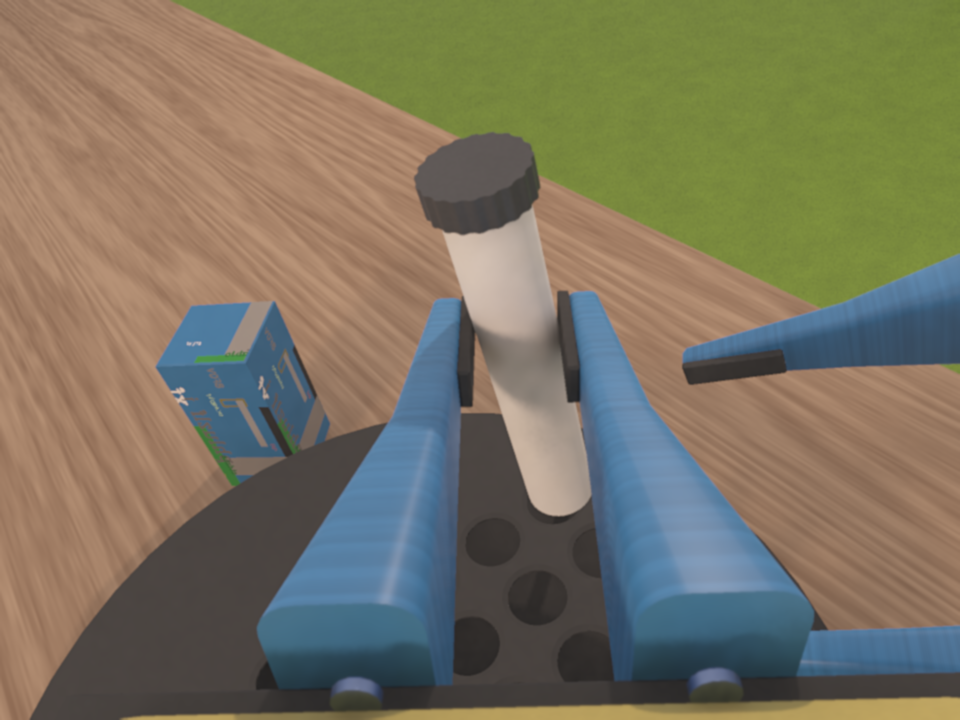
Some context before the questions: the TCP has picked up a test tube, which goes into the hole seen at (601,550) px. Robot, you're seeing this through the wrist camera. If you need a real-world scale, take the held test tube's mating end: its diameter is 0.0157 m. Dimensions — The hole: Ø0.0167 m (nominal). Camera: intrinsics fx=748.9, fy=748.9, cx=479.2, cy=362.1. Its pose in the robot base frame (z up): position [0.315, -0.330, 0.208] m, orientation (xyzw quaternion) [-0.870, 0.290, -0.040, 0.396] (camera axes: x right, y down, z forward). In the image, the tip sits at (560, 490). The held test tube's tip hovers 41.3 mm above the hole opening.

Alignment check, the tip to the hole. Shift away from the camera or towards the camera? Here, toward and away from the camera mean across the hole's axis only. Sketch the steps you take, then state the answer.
Tip at (560, 490), hole at (601, 550)
Gap along the axis ≈ 41.3 mm
Pushed straight in, it lands at (573, 577)
Its miss has a component of 24.5 px towards the camera
Scale that way ≈ 3.14 px/mm
Offset = 24.5 / 3.14 = 7.8 mm
Answer: away
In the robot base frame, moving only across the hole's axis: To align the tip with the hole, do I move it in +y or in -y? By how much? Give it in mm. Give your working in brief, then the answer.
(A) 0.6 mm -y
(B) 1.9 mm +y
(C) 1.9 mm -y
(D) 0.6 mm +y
Move right ≈ 8.7 mm, along [0.84, -0.54, 0.00]
Move away from the camera ≈ 7.8 mm, along [0.54, 0.84, 0.00]
y: 8.7 × -0.54 + 7.8 × 0.84 = 1.9 mm
Answer: B
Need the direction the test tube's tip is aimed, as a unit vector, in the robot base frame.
[0.08, -0.01, -1.00]
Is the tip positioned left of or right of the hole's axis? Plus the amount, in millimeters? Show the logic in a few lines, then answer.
Tip at (560, 490), hole at (601, 550)
Gap along the axis ≈ 41.3 mm
Pushed straight in, it lands at (573, 577)
Its miss has a component of 30.6 px left
Scale that way ≈ 3.54 px/mm
Offset = 30.6 / 3.54 = 8.6 mm
Answer: left, 8.6 mm
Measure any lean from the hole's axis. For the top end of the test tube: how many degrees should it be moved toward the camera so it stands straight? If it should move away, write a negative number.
-2°
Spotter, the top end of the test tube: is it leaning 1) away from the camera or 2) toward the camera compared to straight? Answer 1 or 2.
2
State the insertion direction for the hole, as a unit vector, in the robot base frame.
[0.00, 0.00, -1.00]
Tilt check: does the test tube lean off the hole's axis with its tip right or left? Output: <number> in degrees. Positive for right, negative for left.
4
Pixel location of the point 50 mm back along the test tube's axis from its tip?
(522, 347)
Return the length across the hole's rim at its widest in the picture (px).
59 px
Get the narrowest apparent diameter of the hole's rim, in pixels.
51 px
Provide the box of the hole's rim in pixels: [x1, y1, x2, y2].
[572, 525, 630, 576]
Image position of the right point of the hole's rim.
(630, 548)
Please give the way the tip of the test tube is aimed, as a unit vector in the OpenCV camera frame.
[0.23, 0.68, 0.70]
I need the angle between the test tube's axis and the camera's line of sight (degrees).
35°
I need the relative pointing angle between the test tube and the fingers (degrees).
80°
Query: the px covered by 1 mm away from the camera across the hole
3.1
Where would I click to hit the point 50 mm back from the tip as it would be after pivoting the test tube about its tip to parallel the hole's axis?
(539, 339)
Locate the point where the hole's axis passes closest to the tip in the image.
(593, 461)
